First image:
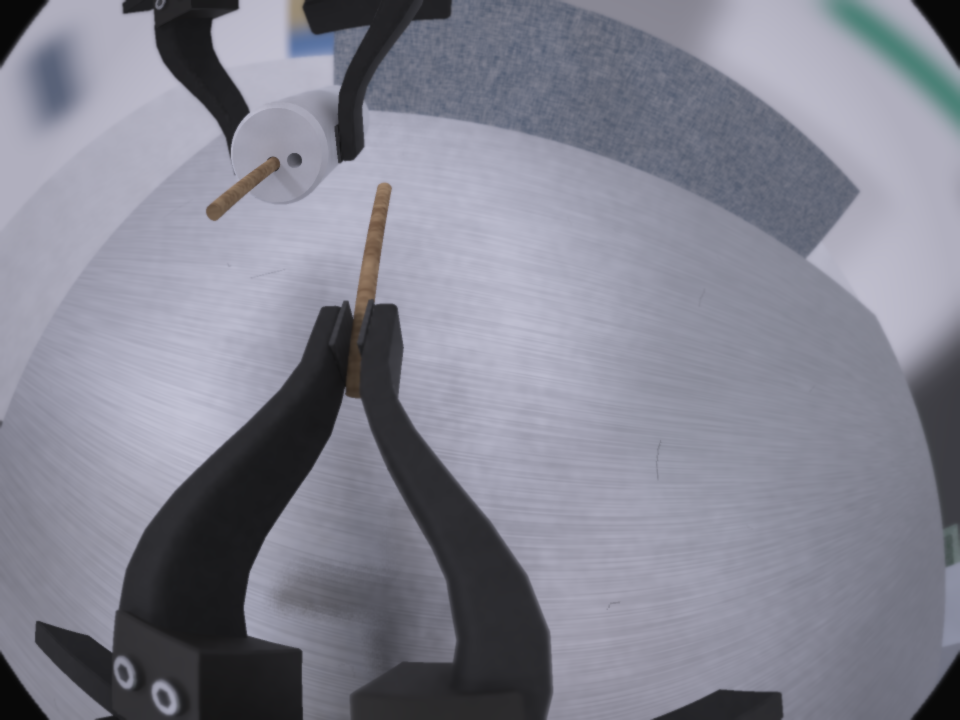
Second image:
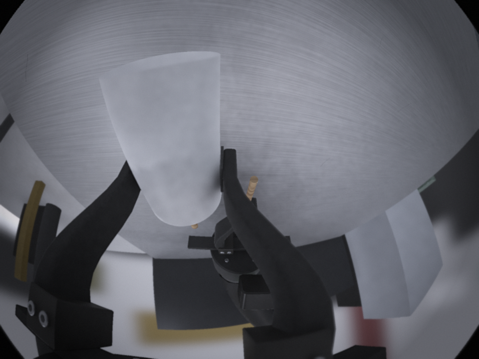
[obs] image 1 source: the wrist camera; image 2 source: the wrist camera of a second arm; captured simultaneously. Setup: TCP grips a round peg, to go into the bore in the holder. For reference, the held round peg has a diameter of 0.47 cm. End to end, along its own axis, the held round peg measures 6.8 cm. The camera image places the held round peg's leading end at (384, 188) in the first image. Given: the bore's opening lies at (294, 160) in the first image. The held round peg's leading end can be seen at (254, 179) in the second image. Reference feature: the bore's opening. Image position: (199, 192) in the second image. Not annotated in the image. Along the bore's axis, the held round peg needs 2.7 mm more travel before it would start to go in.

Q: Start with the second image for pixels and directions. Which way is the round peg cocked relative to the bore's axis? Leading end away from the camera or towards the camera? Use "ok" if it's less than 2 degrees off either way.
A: towards

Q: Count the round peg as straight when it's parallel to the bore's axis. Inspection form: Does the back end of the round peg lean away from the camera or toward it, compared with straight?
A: The back end leans 18° away from the camera.

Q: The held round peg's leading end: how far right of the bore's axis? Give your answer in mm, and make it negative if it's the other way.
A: 30.1

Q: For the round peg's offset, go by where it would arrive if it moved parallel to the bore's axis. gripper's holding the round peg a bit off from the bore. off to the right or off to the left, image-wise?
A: to the right

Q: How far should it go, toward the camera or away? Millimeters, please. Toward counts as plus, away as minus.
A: +12.3 mm

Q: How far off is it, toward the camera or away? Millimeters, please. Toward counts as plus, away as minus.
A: -12.3 mm
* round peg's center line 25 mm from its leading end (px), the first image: (373, 244)
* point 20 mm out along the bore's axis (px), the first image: (268, 181)
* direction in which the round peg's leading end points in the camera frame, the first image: [-0.06, -0.91, 0.41]
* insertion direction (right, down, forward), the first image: [-0.06, -0.74, 0.67]
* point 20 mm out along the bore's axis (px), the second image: (203, 212)
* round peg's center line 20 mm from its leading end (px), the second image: (250, 191)
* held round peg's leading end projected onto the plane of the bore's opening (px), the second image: (254, 176)
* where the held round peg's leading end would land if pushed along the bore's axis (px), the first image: (385, 185)
